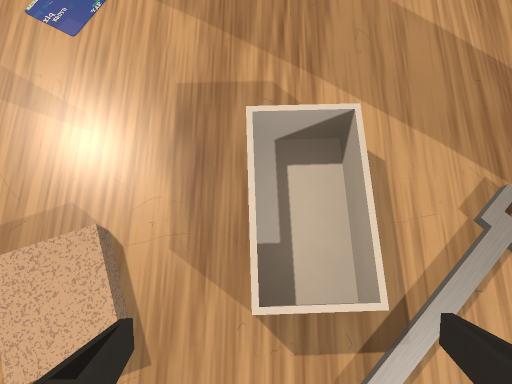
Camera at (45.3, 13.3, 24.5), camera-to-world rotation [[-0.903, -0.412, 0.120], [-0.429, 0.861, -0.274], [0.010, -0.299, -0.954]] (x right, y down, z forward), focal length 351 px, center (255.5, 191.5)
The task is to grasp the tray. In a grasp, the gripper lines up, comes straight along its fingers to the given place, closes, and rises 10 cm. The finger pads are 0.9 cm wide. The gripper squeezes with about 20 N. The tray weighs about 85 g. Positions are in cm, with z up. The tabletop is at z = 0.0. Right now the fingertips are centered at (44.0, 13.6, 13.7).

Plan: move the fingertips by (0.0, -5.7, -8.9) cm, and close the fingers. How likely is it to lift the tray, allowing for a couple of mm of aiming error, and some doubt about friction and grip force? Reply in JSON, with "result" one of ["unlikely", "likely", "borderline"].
{"result": "borderline"}
